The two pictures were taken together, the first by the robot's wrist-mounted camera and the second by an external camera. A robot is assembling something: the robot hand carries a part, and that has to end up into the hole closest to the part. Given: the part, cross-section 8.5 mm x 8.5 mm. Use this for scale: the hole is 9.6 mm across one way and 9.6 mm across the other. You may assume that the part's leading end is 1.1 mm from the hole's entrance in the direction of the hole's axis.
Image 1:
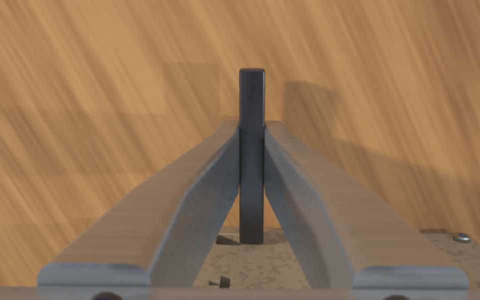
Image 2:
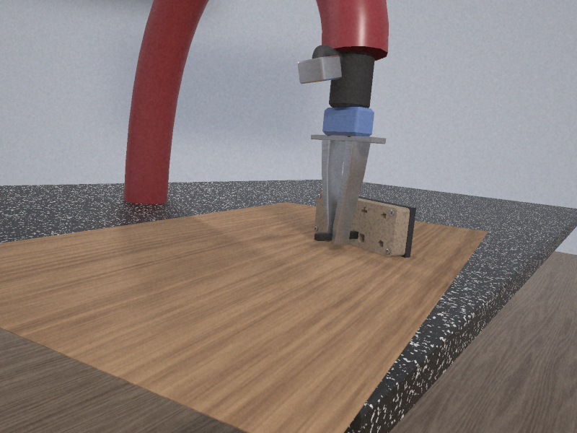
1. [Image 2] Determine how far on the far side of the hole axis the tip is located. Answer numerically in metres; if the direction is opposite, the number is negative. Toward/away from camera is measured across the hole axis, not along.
0.007
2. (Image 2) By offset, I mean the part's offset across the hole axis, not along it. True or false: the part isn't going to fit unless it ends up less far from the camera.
True
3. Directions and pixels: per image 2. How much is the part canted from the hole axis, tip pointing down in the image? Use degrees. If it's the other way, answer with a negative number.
0
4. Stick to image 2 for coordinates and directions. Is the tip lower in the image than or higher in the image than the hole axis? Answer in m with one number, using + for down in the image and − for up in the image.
-0.004
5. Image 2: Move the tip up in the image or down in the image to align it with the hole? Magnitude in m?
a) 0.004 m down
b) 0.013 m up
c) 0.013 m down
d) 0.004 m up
a
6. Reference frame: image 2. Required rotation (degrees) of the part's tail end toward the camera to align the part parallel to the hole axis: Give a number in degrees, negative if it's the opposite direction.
-1
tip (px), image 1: (251, 239)
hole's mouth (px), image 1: (229, 239)
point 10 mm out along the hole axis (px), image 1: (230, 213)
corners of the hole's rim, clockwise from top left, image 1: (217, 233), (242, 234), (242, 245), (215, 244)
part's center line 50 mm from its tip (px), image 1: (252, 102)
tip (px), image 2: (356, 234)
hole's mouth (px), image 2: (361, 238)
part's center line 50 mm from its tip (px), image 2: (324, 236)
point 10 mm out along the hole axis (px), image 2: (355, 238)
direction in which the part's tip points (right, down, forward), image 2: [0.82, -0.02, 0.58]
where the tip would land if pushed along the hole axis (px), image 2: (357, 234)
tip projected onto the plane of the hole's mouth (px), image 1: (251, 242)
